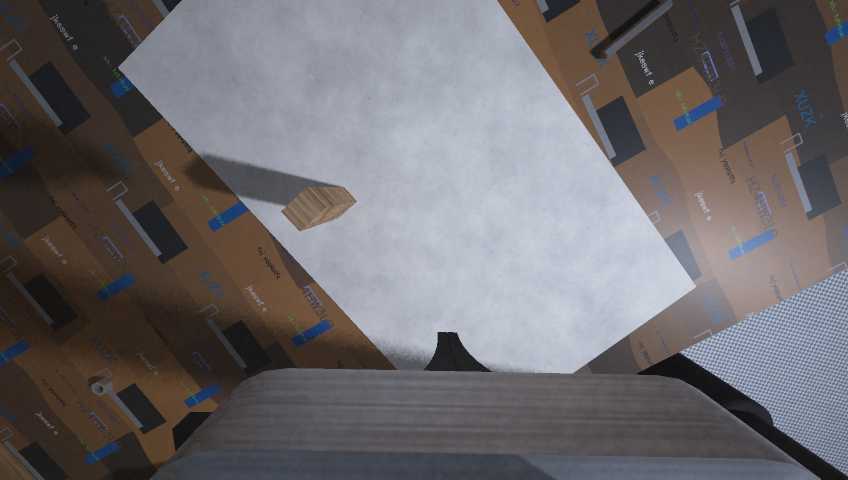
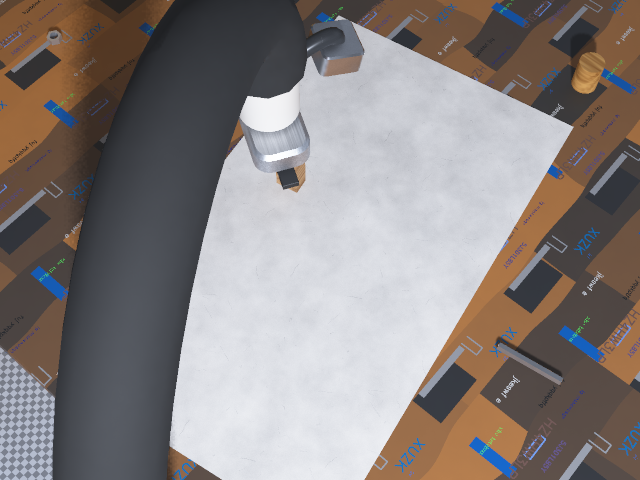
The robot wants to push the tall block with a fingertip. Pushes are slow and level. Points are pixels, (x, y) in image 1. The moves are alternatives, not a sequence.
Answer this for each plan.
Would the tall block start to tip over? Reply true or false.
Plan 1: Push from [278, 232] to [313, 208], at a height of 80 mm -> true
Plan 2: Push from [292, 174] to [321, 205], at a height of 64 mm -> true
